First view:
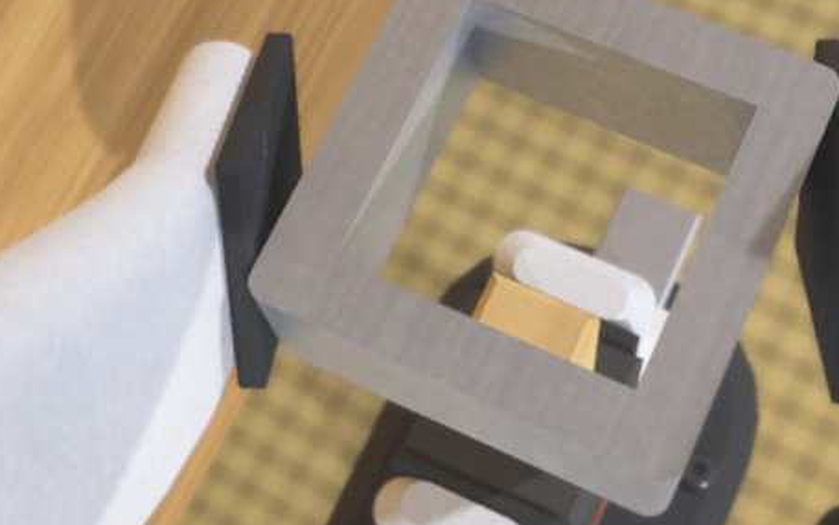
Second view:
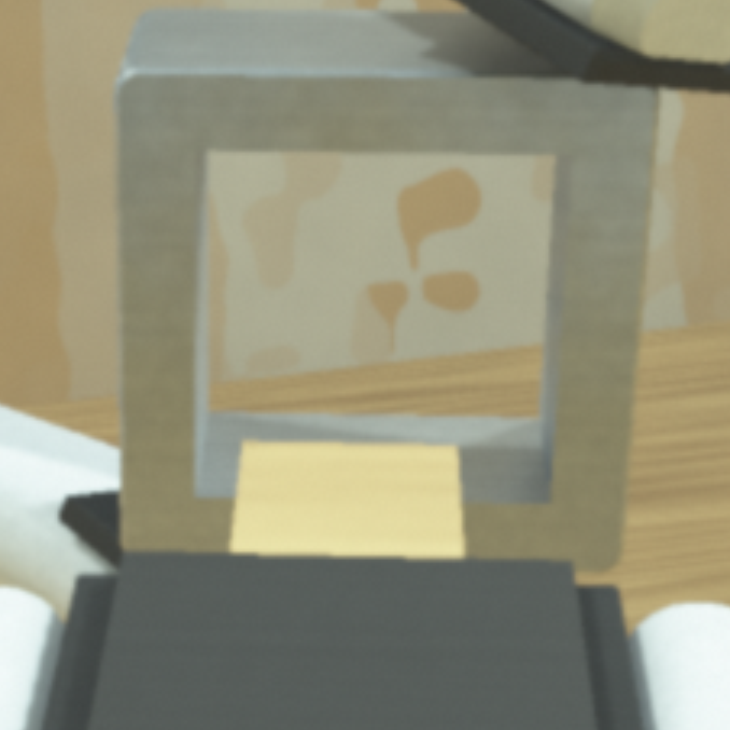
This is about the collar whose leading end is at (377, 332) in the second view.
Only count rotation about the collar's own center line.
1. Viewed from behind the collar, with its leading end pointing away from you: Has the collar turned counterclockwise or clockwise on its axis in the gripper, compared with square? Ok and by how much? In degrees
Clockwise, 23°
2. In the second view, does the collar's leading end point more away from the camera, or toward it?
Toward
